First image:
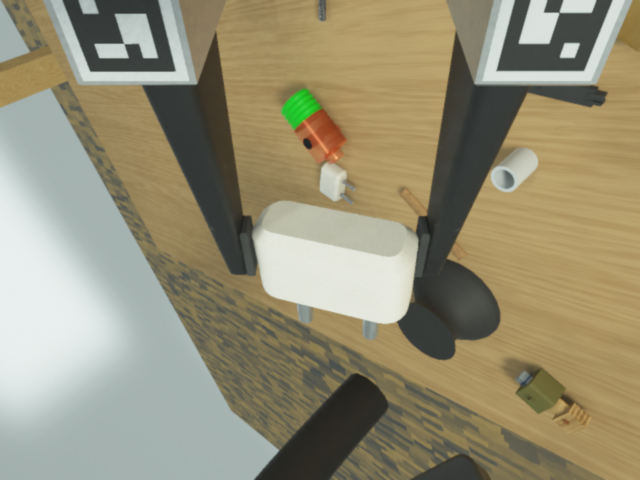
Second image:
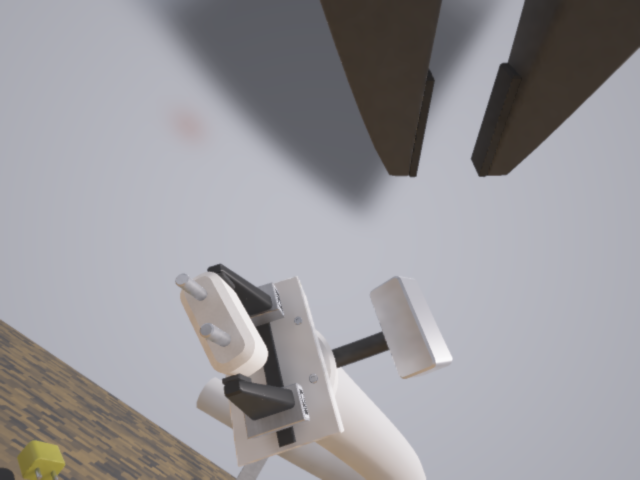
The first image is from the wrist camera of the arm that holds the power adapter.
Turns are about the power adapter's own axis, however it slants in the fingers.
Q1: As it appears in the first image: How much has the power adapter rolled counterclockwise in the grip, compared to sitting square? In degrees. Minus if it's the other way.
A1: -17

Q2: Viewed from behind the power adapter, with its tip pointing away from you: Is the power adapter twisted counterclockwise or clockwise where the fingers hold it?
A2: clockwise

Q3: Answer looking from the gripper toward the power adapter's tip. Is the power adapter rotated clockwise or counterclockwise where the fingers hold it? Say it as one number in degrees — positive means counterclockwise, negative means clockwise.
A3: -17

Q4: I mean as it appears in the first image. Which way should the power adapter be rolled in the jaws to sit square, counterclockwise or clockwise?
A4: counterclockwise
